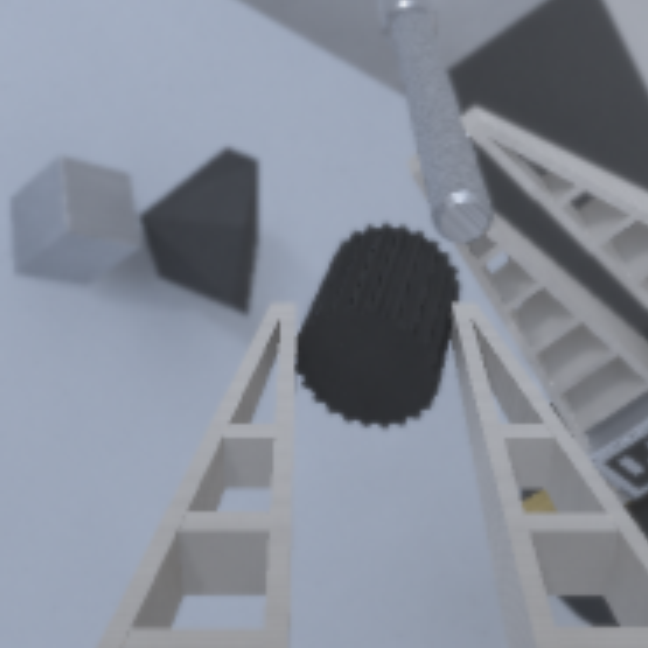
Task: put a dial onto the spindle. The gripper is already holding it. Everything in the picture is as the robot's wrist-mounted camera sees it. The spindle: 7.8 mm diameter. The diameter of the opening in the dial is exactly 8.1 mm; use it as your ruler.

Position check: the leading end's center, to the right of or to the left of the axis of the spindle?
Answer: left
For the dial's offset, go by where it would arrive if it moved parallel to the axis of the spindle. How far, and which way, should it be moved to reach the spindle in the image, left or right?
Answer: 9.8 mm right
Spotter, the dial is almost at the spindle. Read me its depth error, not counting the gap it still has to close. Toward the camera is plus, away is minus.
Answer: -3.0 mm
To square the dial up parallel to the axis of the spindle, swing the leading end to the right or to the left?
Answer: left
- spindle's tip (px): [464, 221]
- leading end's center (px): [395, 279]
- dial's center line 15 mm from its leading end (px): [367, 360]
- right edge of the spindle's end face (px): [486, 217]
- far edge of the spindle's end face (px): [467, 240]
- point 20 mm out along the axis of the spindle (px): [492, 325]
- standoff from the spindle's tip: 0.50 cm
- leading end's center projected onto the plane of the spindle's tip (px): [392, 255]
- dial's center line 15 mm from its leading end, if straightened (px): [406, 363]
